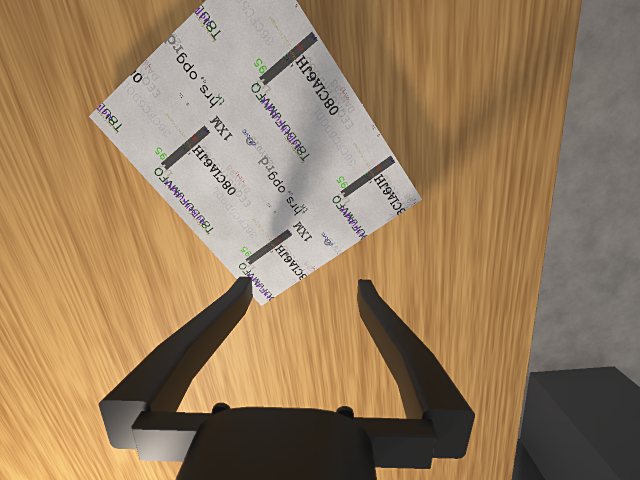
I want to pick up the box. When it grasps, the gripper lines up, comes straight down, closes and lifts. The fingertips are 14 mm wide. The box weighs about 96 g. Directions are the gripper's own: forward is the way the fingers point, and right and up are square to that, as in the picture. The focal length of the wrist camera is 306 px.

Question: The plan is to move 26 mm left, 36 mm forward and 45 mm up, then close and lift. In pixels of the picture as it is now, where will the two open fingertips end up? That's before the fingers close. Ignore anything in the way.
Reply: (220, 197) and (315, 199)

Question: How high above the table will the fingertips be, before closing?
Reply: 7 mm

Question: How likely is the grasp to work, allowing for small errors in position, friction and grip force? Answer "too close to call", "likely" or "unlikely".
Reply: unlikely
